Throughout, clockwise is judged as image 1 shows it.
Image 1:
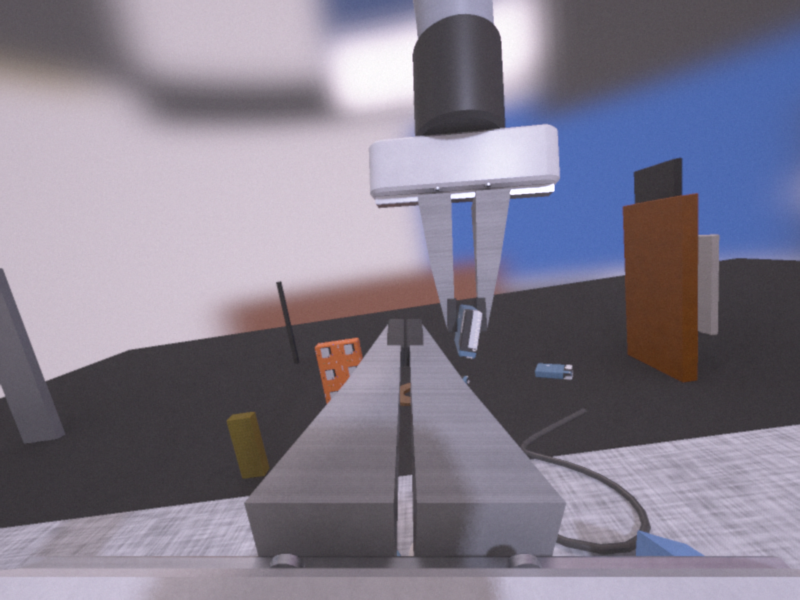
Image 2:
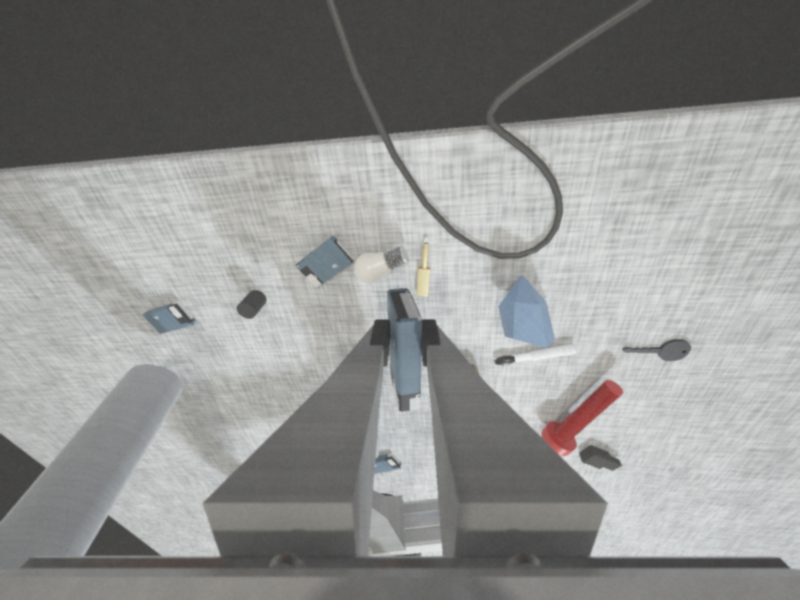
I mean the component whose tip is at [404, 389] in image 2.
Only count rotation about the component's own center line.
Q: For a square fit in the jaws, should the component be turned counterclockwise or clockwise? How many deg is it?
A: counterclockwise, 10°

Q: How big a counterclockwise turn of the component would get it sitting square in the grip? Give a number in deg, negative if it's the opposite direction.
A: 10
